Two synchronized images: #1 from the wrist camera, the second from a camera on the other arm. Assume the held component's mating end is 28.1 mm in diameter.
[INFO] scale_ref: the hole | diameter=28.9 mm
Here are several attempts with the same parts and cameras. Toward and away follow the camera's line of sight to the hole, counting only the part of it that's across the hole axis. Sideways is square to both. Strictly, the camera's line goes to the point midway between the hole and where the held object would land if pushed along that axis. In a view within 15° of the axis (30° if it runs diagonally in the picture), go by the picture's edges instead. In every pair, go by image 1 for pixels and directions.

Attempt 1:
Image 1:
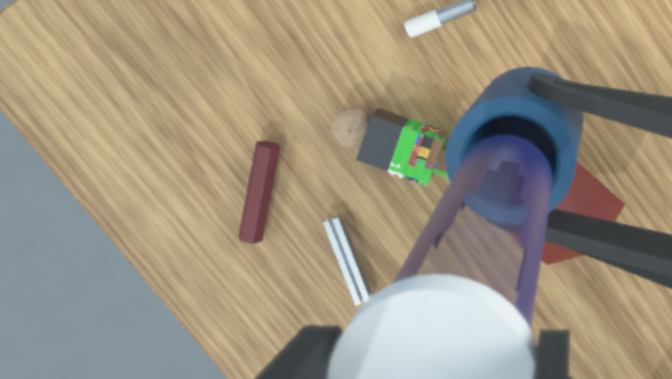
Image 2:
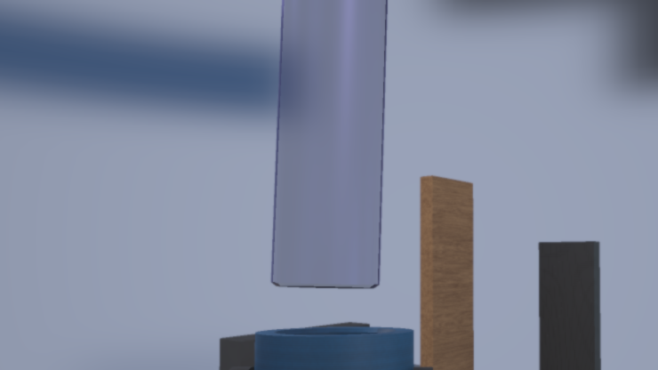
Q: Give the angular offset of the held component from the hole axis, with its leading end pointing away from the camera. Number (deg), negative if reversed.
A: 2
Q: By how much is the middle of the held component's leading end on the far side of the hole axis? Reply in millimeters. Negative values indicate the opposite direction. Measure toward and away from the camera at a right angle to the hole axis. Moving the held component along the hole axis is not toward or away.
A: 2.5
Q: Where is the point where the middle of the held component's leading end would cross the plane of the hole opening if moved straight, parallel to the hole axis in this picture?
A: [510, 169]

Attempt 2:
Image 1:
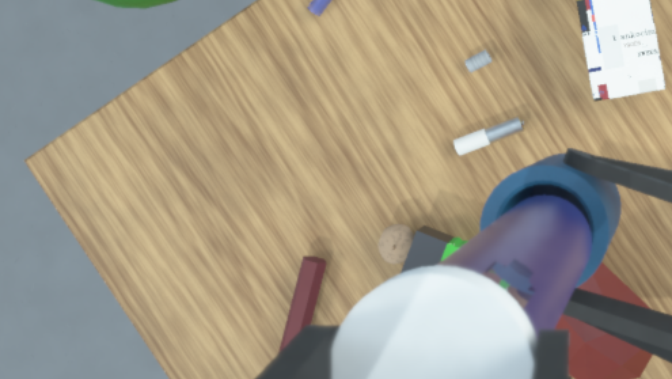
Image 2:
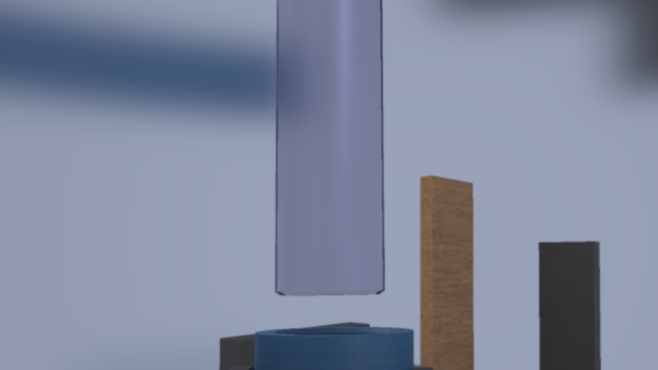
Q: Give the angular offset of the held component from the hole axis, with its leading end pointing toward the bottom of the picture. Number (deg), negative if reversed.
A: -1
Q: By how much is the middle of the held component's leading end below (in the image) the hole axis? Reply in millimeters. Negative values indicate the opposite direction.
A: 1.8
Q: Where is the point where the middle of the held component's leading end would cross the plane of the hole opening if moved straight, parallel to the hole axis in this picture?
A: [550, 236]
